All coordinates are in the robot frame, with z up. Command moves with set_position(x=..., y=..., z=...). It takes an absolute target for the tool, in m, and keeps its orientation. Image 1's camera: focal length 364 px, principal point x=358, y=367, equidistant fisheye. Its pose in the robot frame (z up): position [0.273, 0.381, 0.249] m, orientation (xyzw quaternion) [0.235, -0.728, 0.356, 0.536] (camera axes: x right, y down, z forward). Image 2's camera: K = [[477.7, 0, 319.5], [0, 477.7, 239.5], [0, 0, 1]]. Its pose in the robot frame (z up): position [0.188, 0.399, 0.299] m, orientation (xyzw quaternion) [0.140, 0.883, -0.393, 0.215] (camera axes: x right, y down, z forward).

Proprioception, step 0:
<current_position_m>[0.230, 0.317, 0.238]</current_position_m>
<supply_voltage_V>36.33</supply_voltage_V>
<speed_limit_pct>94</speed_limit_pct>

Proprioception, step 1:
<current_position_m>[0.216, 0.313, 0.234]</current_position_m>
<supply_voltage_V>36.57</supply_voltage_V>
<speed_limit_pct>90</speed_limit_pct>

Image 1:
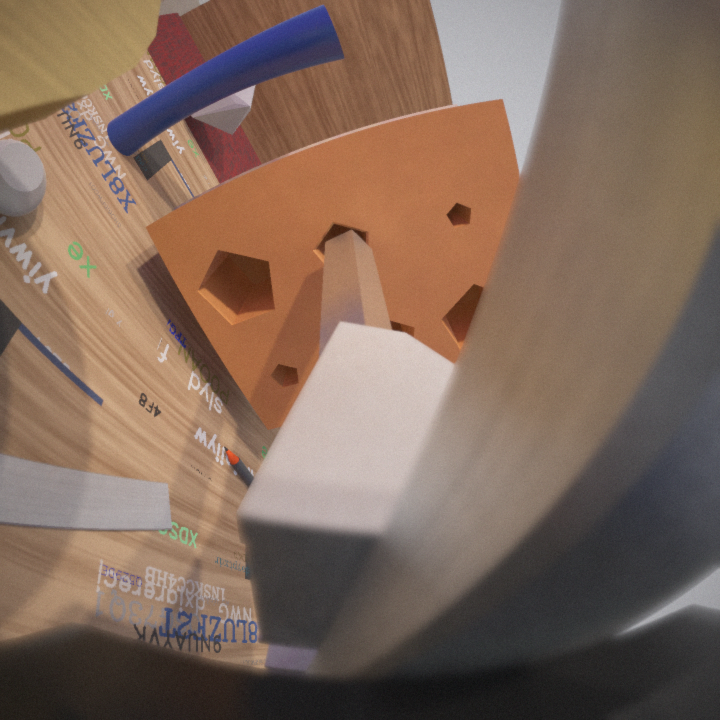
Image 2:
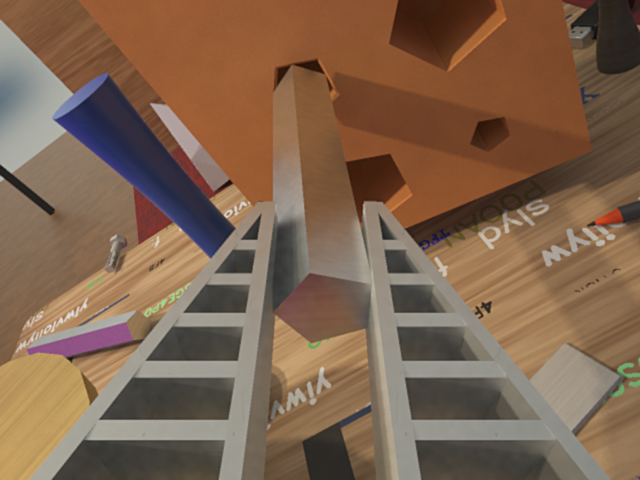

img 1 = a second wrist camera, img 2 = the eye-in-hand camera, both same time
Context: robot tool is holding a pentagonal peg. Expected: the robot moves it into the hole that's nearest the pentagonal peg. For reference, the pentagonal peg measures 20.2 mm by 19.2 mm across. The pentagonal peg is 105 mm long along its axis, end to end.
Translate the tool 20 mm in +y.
set_position(x=0.216, y=0.333, z=0.234)

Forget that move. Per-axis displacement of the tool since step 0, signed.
[-0.014, -0.004, -0.004]
